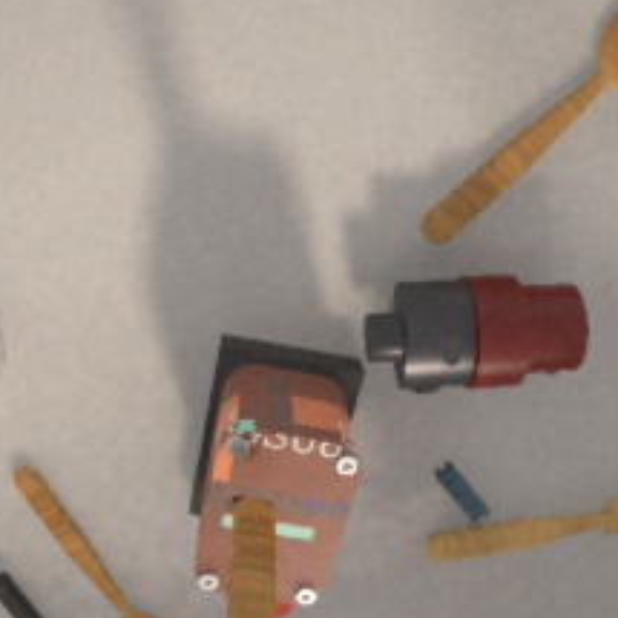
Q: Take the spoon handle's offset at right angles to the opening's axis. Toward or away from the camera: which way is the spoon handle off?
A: Toward the camera
